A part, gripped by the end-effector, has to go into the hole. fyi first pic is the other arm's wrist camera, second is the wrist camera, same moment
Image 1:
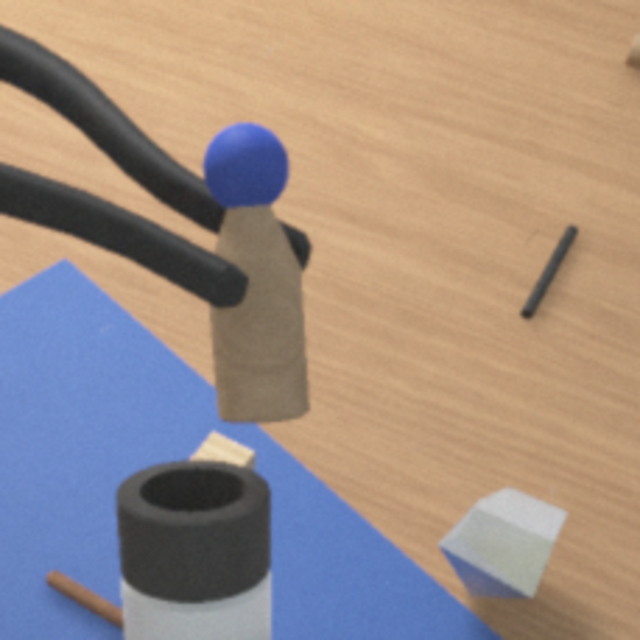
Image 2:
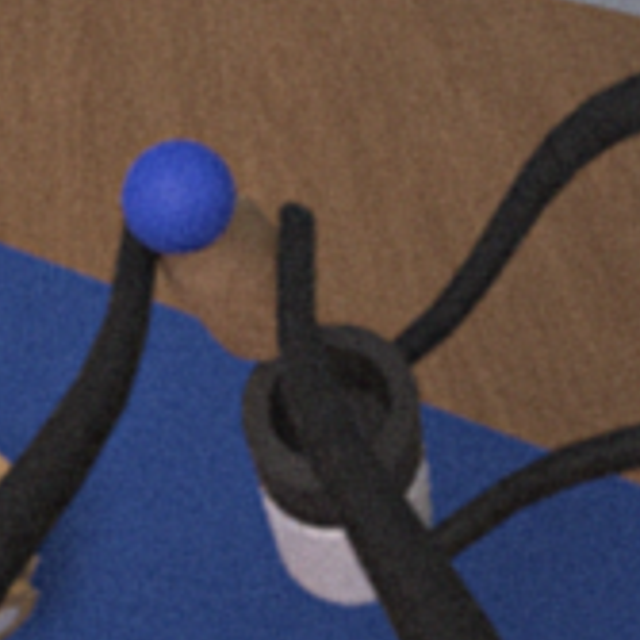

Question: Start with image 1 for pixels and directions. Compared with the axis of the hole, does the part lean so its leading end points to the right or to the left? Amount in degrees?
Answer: 3° right
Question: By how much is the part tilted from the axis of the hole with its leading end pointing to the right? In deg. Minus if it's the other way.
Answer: 3
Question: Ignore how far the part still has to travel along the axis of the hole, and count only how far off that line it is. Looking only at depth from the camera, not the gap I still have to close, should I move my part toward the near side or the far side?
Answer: Toward the near side.
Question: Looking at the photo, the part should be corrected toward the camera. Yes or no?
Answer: Yes
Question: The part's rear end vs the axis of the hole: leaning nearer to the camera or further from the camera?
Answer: Further
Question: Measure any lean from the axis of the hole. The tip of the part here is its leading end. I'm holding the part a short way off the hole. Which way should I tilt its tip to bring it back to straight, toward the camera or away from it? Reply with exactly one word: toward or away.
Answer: away
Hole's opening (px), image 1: (193, 488)
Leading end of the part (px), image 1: (264, 416)
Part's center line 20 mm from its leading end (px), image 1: (254, 279)
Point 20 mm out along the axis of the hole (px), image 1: (188, 362)
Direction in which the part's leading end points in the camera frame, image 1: [0.07, 0.97, 0.22]
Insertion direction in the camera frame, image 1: [0.00, 0.91, 0.41]
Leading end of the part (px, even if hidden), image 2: (262, 309)
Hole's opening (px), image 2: (329, 402)
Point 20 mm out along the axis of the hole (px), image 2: (314, 325)
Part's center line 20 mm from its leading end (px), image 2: (219, 250)
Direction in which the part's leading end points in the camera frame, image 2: [0.20, 0.53, 0.83]
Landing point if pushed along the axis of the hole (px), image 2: (272, 350)
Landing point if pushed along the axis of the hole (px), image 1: (264, 483)
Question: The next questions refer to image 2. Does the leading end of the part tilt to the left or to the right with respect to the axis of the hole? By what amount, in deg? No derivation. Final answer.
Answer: 9° right
